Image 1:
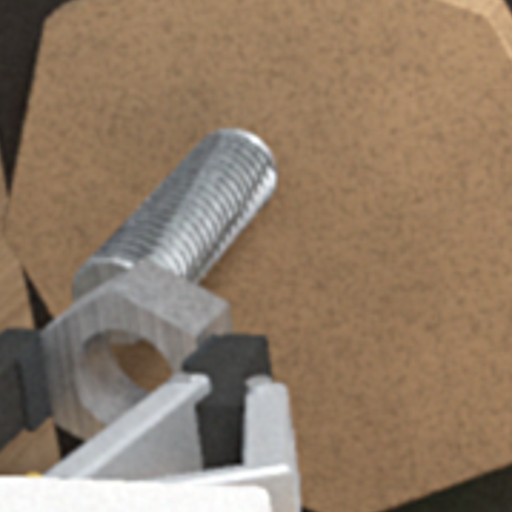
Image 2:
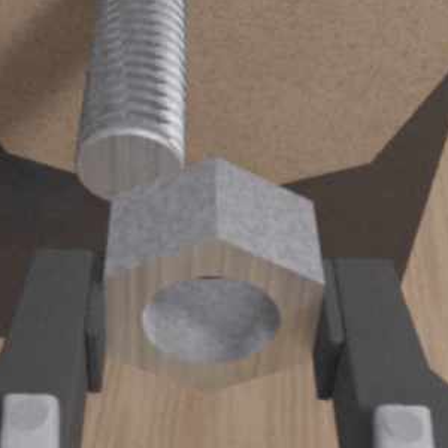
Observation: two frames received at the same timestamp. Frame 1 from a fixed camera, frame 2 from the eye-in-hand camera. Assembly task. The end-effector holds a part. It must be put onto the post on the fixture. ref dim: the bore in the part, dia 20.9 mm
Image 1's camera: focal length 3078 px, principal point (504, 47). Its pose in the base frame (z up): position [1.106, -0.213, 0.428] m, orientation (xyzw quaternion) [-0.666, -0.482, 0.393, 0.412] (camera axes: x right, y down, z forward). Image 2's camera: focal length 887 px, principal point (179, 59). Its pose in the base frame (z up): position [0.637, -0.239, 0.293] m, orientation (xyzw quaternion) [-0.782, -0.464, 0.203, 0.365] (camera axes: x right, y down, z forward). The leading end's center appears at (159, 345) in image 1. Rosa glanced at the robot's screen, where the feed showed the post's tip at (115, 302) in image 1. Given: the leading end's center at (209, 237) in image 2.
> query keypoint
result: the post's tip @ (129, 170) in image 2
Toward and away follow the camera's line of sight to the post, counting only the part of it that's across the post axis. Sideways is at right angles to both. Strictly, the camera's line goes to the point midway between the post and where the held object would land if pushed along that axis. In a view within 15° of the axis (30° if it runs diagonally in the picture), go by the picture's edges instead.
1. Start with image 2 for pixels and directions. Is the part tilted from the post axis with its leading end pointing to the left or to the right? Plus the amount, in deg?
0 degrees

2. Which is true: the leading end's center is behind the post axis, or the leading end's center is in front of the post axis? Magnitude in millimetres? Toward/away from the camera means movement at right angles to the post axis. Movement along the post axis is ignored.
3.1 mm behind

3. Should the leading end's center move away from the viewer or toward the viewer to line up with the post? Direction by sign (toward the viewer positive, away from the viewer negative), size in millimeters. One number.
3.1

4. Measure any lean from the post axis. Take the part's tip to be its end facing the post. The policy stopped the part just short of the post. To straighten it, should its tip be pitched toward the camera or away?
Its tip should be pitched toward the camera.

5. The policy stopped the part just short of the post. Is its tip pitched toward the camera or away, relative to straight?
Its tip is pitched away from the camera.

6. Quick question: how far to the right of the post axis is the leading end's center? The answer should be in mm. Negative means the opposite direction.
14.1

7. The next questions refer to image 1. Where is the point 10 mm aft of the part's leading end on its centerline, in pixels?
(138, 365)

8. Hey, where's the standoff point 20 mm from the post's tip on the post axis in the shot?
(73, 349)

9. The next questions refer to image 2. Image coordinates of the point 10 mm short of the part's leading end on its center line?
(210, 285)

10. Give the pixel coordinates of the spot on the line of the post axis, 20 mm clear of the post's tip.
(121, 265)

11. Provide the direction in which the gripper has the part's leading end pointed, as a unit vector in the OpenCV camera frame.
[0.01, -0.59, 0.81]

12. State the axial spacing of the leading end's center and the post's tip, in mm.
11.5

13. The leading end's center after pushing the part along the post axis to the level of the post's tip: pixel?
(209, 185)

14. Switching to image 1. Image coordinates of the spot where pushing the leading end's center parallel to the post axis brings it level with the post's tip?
(182, 318)
